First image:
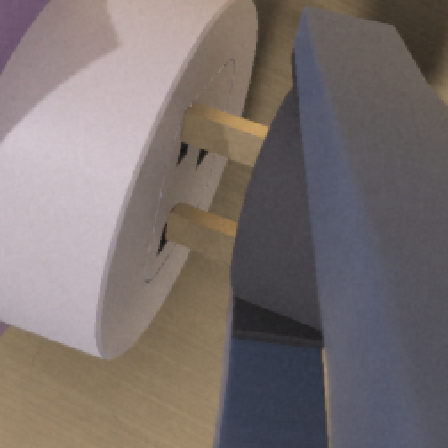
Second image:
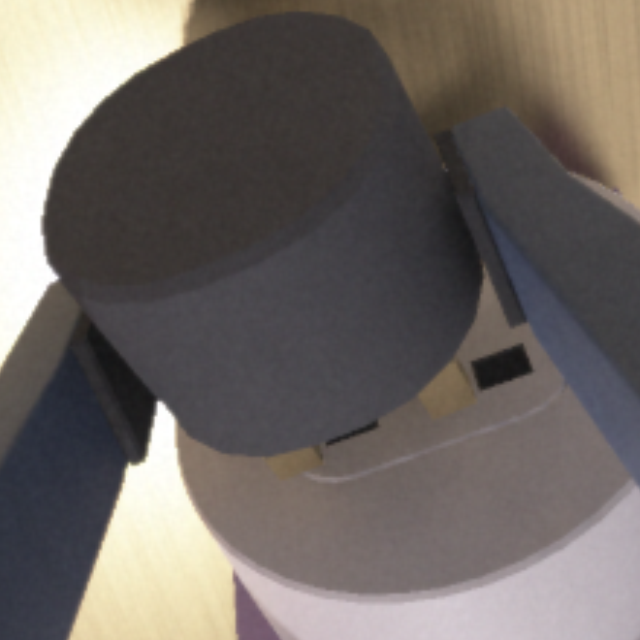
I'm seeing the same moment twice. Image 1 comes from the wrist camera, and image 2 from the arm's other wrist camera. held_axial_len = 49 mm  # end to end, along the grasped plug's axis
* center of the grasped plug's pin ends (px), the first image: (201, 148)
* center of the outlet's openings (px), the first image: (192, 166)
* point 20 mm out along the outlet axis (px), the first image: (283, 197)
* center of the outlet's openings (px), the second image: (411, 344)
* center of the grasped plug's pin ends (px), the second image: (362, 374)
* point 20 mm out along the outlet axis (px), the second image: (364, 244)
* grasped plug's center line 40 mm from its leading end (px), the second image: (240, 186)
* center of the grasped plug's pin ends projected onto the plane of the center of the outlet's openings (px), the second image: (367, 383)
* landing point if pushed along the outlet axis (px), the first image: (192, 145)
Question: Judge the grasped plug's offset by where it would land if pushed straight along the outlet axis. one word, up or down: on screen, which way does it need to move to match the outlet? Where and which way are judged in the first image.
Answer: down
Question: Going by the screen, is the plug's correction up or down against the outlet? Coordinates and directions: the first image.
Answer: The correction is down on the screen.
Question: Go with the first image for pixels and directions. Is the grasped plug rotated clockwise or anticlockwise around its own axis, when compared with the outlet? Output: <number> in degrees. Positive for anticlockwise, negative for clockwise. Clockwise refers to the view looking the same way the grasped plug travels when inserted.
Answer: 0
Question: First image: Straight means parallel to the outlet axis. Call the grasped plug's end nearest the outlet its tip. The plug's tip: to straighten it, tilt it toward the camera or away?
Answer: Toward, by 6°.
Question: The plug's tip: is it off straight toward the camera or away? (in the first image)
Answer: Away, by 6°.
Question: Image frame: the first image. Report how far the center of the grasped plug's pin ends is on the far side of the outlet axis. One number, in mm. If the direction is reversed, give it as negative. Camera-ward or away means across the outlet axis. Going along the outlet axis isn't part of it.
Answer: -7.7
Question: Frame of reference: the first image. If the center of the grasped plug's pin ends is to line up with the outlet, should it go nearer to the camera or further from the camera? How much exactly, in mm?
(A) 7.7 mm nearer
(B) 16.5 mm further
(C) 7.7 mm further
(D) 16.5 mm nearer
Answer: C
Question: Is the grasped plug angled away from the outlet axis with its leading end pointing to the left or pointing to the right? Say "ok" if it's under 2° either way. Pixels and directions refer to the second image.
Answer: right
